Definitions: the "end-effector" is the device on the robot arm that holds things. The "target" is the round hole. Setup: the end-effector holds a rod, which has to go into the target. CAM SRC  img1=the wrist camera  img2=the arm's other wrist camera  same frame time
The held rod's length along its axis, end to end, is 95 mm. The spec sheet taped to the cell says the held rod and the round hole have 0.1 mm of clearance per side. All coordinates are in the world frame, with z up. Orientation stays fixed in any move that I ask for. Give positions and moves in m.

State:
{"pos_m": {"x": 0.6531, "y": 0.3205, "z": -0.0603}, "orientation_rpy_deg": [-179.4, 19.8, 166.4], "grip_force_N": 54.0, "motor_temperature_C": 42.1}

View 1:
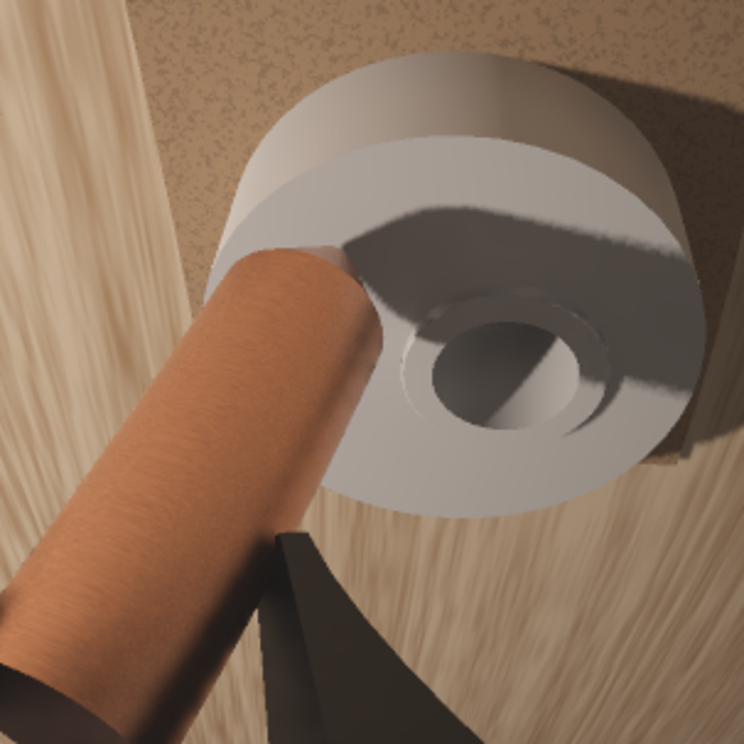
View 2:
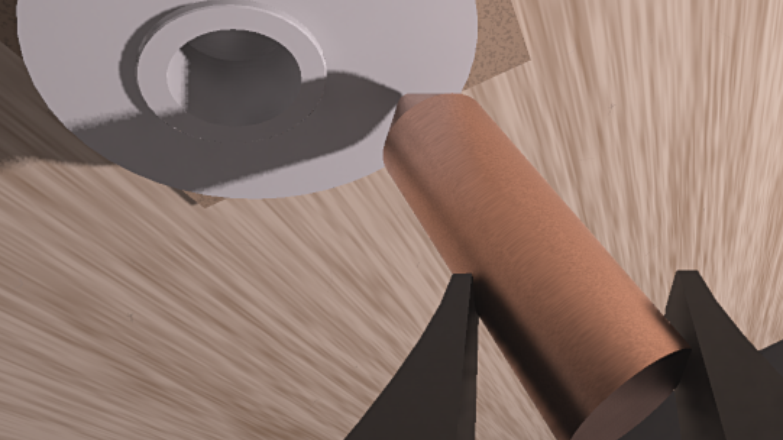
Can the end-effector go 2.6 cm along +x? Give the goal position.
{"x": 0.6791, "y": 0.3205, "z": -0.0603}
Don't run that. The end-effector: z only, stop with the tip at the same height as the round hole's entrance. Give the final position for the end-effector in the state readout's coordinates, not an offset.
{"x": 0.6531, "y": 0.3205, "z": -0.0611}
